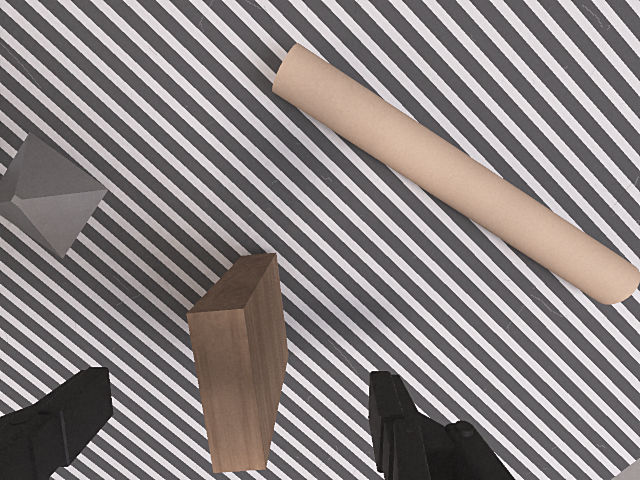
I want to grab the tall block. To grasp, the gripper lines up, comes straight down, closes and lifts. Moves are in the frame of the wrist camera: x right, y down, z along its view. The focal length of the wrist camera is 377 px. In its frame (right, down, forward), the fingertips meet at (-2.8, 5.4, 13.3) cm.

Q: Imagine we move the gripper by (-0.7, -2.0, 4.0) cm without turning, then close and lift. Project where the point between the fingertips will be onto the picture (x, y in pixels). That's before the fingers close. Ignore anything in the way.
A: (242, 315)

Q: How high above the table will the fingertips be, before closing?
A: 3.9 cm

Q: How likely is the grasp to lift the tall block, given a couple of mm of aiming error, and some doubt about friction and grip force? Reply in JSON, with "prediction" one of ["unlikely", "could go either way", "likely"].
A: {"prediction": "likely"}

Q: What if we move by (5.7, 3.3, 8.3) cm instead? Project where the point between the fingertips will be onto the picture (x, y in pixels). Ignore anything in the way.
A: (370, 391)

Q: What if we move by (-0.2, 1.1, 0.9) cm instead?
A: (240, 412)

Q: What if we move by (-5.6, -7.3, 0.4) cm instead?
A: (88, 187)

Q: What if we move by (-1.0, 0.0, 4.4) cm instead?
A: (238, 355)

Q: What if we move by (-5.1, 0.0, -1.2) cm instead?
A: (74, 408)

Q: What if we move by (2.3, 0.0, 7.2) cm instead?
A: (309, 339)

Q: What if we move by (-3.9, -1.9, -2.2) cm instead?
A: (90, 359)
